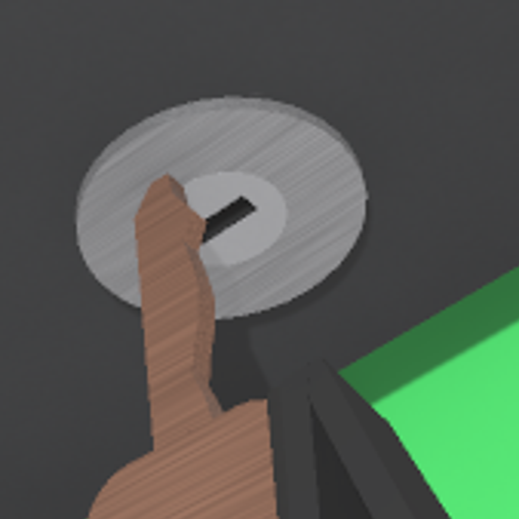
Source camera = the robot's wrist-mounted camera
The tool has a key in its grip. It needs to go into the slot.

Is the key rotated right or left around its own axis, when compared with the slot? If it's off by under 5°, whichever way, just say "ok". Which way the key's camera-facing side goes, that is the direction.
ok
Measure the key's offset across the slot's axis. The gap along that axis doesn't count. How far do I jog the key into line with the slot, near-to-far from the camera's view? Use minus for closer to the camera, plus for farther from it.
+6.1 mm
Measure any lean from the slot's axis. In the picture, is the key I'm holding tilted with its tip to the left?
No
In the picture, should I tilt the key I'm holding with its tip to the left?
Yes
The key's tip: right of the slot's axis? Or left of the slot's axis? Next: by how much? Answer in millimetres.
Left, 4.6 mm
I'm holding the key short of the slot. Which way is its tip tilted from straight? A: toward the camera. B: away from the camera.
A
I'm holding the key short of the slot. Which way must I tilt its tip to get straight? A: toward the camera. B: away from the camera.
B
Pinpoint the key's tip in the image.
(167, 184)
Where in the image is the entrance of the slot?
(222, 220)
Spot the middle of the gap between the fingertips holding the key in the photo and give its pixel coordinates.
(189, 495)
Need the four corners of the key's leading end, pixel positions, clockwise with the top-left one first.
(151, 183), (167, 173), (183, 185), (166, 195)
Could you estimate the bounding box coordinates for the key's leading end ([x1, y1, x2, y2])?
[151, 173, 183, 195]
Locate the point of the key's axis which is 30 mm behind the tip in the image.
(194, 443)
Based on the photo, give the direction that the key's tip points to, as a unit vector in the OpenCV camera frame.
[-0.07, -0.74, 0.67]
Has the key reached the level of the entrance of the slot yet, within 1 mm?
Yes
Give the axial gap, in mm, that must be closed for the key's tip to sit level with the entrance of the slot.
0.2 mm
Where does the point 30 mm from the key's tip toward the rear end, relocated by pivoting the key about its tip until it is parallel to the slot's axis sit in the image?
(205, 432)
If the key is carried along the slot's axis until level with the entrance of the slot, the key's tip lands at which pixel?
(166, 182)
